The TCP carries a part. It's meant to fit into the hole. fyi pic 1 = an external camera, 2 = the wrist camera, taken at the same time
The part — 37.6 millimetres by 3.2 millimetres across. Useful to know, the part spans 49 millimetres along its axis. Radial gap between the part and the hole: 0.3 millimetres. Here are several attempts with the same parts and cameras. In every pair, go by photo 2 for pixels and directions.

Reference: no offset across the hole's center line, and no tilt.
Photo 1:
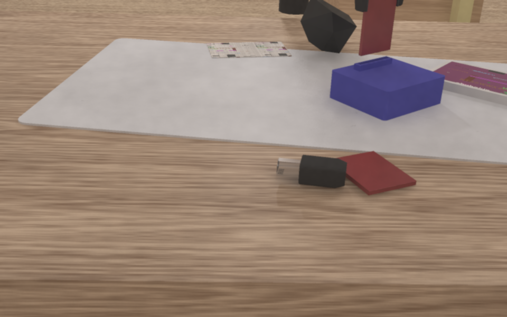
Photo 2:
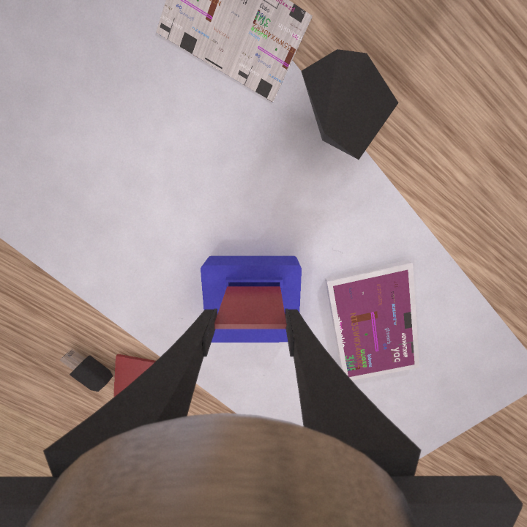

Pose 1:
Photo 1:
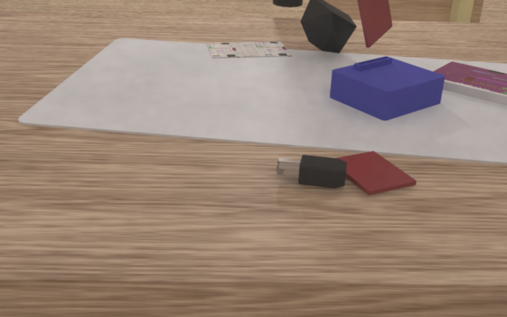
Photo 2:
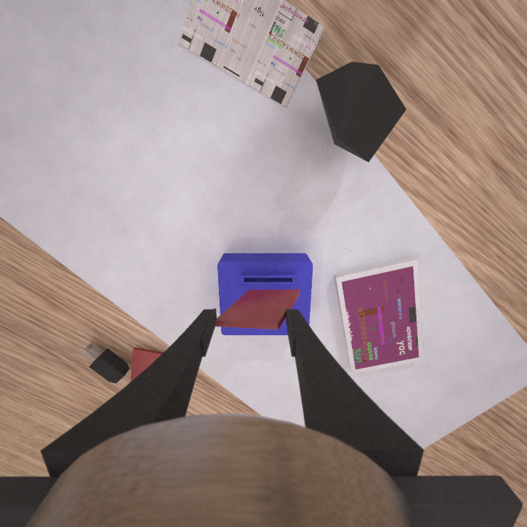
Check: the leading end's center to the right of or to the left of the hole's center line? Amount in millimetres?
Right, 3.5 mm
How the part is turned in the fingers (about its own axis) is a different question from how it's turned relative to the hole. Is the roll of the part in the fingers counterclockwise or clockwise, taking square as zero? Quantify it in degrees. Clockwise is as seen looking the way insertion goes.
Counterclockwise, 9 degrees
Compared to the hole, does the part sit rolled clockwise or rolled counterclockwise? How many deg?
Counterclockwise, 9 degrees

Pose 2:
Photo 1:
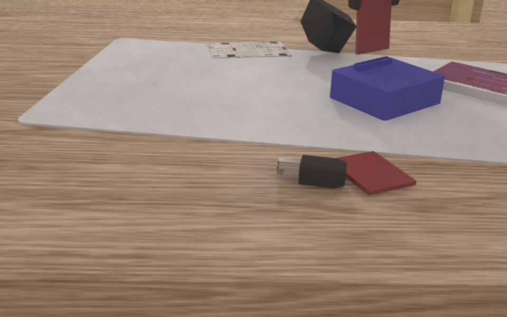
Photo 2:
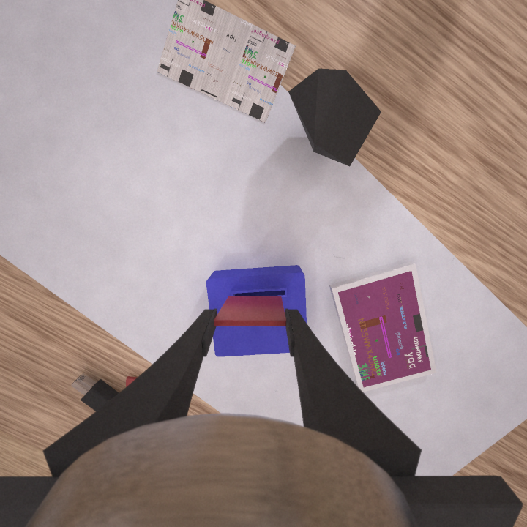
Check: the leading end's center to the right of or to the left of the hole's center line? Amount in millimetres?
Left, 2.8 mm
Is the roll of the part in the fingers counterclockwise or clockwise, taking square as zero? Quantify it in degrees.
0 degrees
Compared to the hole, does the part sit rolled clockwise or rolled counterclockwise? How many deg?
Clockwise, 4 degrees

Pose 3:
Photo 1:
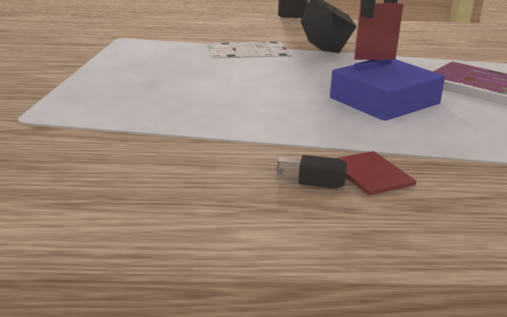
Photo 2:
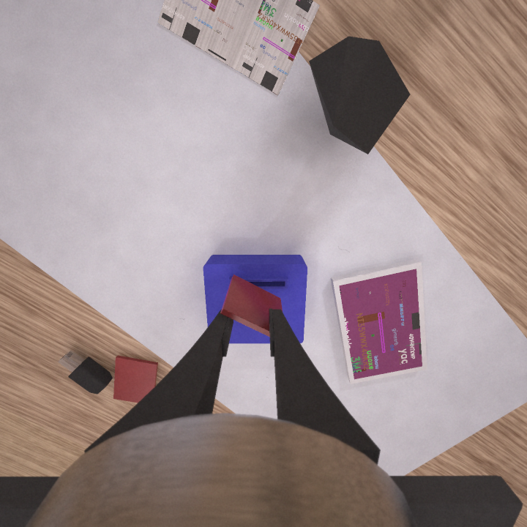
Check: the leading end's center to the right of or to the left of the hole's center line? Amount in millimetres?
Left, 1.3 mm
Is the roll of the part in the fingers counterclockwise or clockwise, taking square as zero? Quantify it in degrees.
Clockwise, 29 degrees
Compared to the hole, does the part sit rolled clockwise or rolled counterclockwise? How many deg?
Clockwise, 29 degrees

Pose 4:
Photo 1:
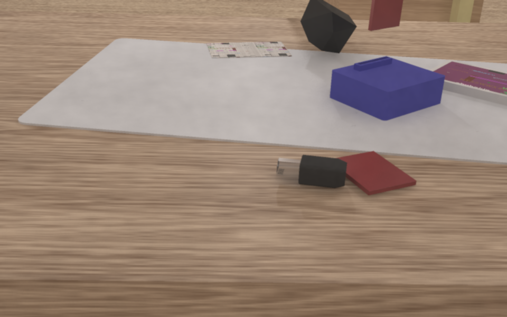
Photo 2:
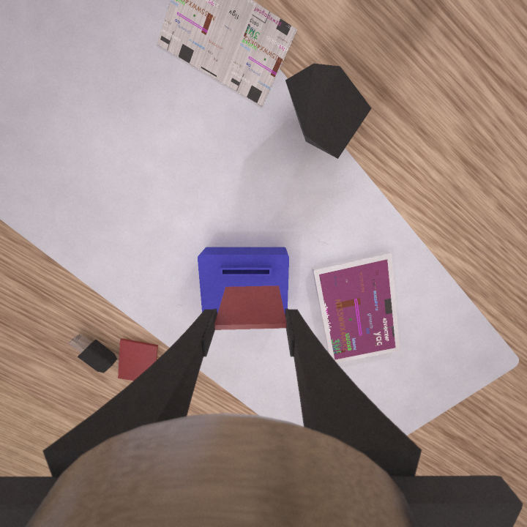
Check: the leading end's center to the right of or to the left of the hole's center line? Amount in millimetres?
Right, 6.5 mm
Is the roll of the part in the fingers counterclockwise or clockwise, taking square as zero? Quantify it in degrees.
Counterclockwise, 1 degree
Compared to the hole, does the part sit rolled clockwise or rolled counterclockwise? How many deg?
Counterclockwise, 1 degree
